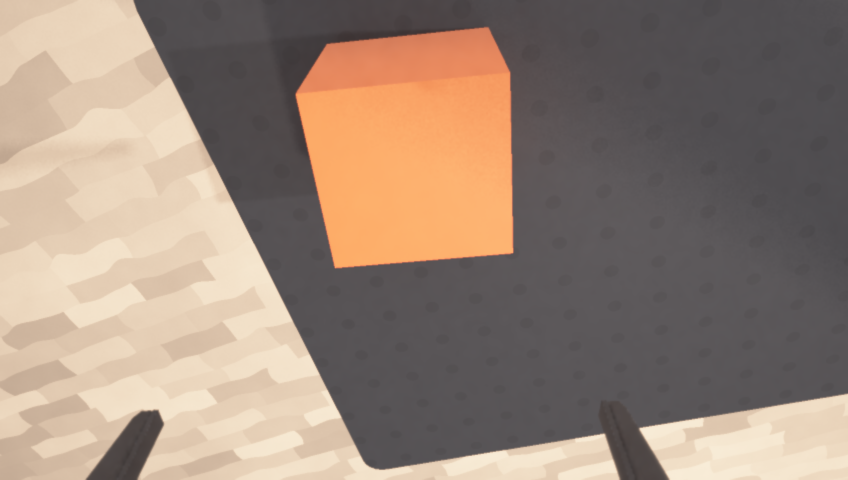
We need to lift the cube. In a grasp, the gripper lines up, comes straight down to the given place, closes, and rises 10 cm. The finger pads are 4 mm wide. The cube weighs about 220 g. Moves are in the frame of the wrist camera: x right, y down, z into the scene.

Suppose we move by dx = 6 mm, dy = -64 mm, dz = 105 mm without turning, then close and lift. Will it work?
Yes

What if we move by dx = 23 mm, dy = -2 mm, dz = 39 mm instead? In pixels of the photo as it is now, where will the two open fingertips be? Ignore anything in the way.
[327, 356] and [642, 350]
